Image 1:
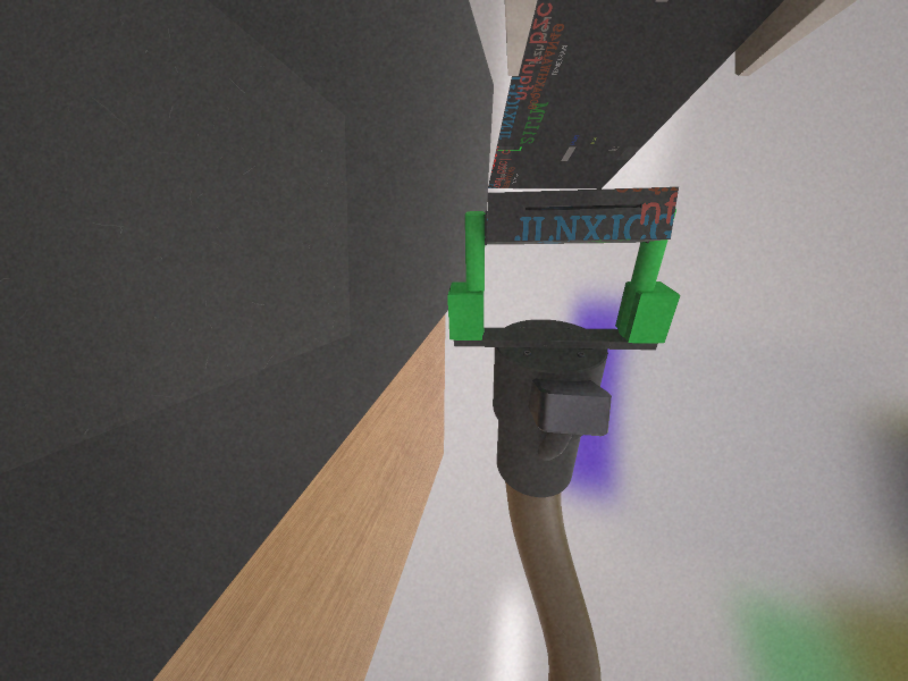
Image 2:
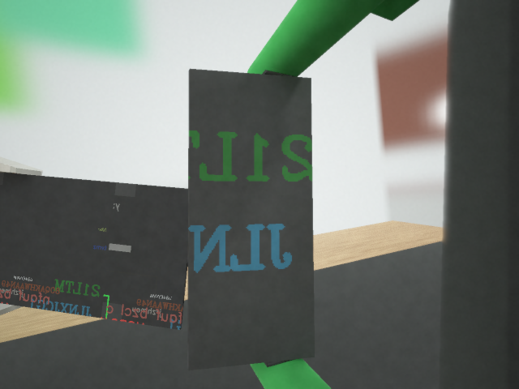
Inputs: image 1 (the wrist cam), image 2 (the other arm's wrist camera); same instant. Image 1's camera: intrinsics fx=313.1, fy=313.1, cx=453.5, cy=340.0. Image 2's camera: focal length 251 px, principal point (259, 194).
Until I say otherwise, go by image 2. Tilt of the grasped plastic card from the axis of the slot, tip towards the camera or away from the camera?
towards

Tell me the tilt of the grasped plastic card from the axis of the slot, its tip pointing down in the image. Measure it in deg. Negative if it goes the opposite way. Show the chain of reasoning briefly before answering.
Tip at (188, 258)
50 mm back along its center line: (70, 244)
If it were straight, that would be at (42, 264)
The difference has a component of 17.0 px up in the image
At about 2.7 px/mm, that's 17.0 / 2.7 = 6.3 mm
Its rear end leans asin(6.3 / 50) = 7° that way, so its tip points down in the image
=> 7

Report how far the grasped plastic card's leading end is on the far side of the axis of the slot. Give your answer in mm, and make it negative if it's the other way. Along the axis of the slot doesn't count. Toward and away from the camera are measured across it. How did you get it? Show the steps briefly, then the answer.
Image 2: tip at (188, 258), slot at (193, 211)
Image 1: tip at (544, 188), slot at (581, 207)
Let g be the gap along the axis, d the offset away from image 2's camera, and s the offset downward in image 2
s ≈ 17.4 mm
In image 2 it looks 1.8 mm out along the axis: 1.0 g - 0.1 d + 0.01 s = 1.8
In image 1 it looks -16.0 mm across the axis (down is positive): -0.94 d - 0.33 s = -16.0
Solving: g = 2.7 mm, d = 10.9 mm
=> 10.9
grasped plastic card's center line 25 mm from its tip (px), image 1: (562, 157)
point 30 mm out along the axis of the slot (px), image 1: (603, 195)
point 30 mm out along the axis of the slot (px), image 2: (102, 211)
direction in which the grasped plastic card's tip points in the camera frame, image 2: [0.99, 0.09, -0.10]
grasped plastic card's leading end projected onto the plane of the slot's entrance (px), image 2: (195, 258)
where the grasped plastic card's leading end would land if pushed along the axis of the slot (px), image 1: (543, 189)

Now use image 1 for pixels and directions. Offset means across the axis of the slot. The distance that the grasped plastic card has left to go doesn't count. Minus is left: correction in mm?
18.7 mm

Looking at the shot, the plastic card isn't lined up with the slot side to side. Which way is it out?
Left
